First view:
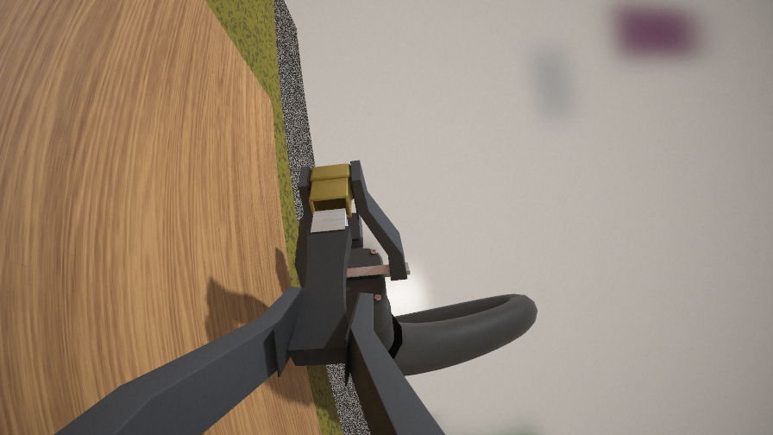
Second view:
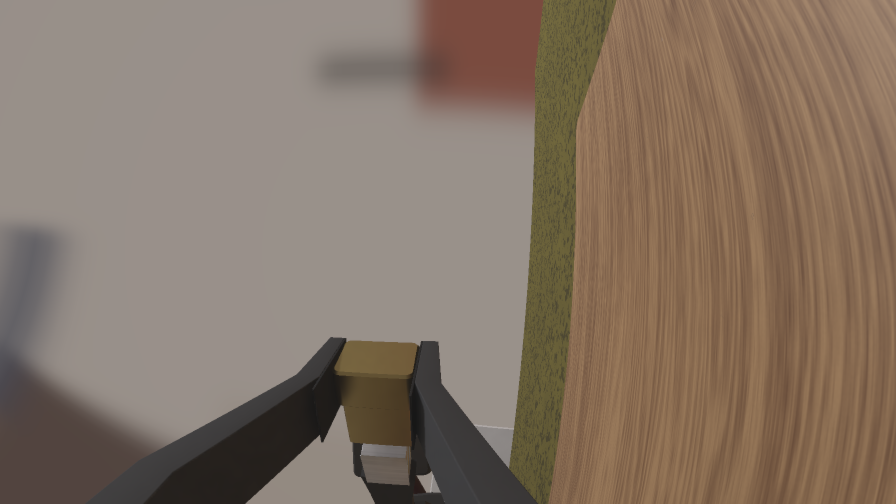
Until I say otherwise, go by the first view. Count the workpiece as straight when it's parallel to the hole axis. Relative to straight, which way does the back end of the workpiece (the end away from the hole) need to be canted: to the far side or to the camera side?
Far side

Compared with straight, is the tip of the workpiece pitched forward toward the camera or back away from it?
The tip is pitched back away from the camera.

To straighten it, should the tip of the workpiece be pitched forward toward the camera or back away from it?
The tip should be pitched forward toward the camera.

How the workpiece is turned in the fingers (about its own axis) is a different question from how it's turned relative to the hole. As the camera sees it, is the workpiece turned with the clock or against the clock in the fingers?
against

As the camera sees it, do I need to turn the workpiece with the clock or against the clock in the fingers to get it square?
with

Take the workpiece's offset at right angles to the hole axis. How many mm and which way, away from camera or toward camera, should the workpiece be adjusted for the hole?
2.0 mm away from the camera.

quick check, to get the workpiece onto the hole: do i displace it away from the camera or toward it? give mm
away from the camera, 2.0 mm

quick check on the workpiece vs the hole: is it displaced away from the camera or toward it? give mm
toward the camera, 2.0 mm

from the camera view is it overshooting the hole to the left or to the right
to the right

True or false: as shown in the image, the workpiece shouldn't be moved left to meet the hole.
False
